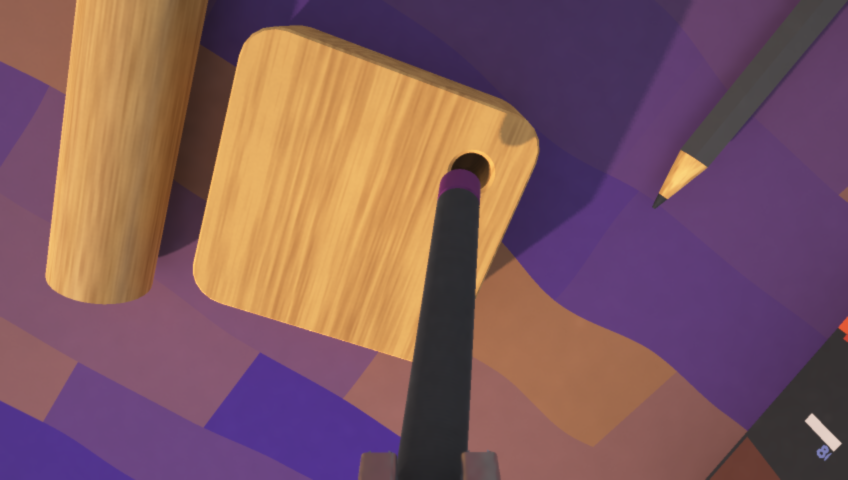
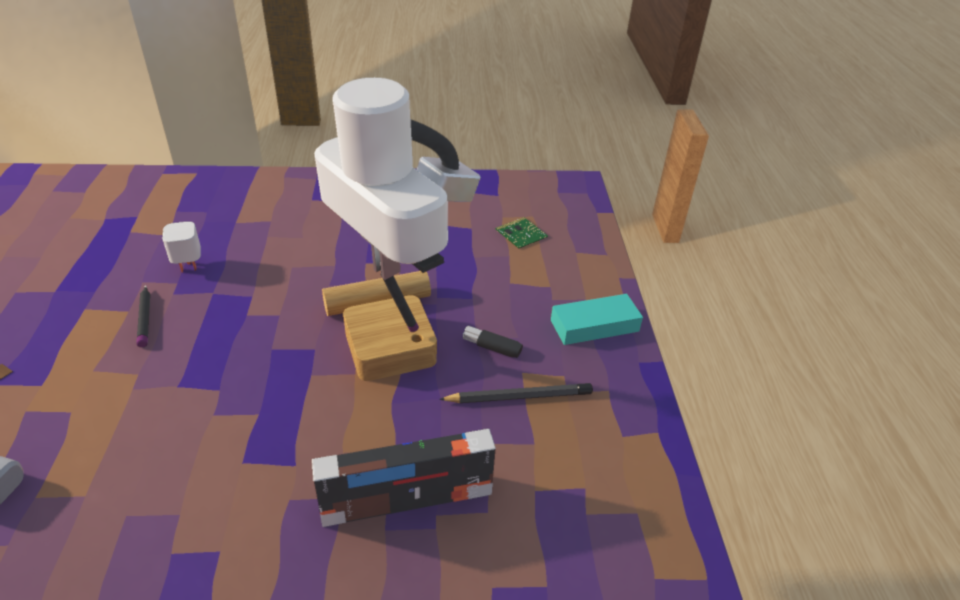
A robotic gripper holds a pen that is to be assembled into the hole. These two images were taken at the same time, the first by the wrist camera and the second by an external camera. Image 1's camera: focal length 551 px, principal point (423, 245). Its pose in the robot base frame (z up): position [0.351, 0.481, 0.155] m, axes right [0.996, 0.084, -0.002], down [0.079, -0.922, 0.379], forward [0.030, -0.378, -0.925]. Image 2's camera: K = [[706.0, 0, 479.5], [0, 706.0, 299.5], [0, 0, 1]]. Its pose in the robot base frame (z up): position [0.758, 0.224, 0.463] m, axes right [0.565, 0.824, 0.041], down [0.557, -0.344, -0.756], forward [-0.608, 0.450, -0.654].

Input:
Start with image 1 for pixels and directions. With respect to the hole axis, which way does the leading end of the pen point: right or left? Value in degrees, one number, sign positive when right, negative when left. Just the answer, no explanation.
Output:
10

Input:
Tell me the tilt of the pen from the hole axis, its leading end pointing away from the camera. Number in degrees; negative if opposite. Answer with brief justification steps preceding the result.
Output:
Leading end at (460, 184)
50 mm back along its center line: (442, 359)
If it were straight, that would be at (481, 282)
The difference has a component of 74.4 px farther from the camera
At about 5.88 px/mm, that's 74.4 / 5.88 = 12.7 mm
Its back end leans asin(12.7 / 50) = 15° that way, so its leading end points closer to the camera
Answer: -15

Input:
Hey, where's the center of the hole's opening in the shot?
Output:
(471, 173)

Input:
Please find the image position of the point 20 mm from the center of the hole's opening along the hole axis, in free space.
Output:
(478, 198)

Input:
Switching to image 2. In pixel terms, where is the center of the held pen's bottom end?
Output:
(414, 329)

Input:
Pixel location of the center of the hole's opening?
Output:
(416, 337)

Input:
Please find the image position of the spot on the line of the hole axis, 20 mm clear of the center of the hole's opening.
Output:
(416, 321)

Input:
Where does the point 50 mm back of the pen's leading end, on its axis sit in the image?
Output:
(395, 291)

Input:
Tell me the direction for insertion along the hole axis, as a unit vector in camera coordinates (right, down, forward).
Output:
[-0.04, 0.76, 0.65]

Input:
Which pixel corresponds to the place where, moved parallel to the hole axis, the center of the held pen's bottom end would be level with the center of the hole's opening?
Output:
(414, 336)

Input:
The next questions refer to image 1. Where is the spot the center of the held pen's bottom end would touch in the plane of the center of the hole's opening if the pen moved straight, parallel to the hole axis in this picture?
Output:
(458, 174)
